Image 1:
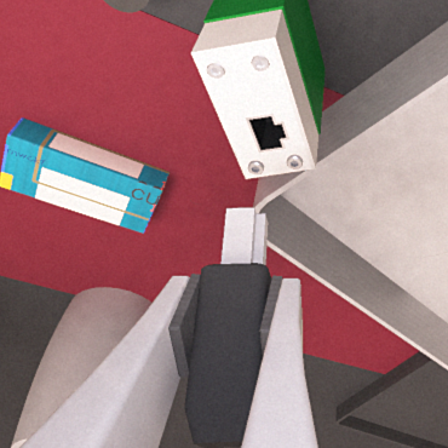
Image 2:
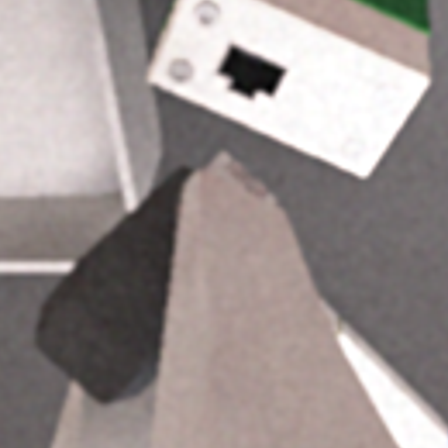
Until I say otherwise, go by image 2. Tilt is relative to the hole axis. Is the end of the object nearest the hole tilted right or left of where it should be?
right

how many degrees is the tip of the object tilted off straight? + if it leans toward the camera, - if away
-5°

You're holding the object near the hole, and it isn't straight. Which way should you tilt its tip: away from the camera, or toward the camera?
toward

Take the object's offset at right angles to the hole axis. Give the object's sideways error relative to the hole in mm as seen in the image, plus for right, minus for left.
+2.1 mm

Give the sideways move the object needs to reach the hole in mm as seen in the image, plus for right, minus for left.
-2.1 mm

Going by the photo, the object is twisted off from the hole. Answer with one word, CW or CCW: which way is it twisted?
CW

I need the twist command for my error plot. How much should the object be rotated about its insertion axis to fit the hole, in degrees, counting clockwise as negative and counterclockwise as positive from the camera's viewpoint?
11°

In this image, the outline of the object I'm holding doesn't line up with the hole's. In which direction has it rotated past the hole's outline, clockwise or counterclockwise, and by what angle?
Clockwise, 11°.
